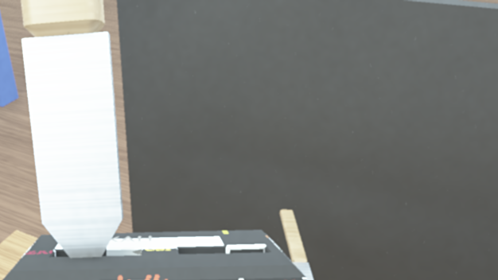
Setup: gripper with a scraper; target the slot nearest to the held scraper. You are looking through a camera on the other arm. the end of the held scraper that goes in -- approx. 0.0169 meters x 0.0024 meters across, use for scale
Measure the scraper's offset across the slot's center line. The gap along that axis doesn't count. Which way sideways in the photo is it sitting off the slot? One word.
left

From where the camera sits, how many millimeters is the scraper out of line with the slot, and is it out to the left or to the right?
2.4 mm, to the left

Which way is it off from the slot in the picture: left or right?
Left

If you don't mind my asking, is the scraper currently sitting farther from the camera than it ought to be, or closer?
closer

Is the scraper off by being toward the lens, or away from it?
Toward the lens, 3.7 mm.

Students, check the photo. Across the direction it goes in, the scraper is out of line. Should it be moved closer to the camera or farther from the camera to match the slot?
Farther

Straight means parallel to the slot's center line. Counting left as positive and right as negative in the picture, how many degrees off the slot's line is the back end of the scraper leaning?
2°
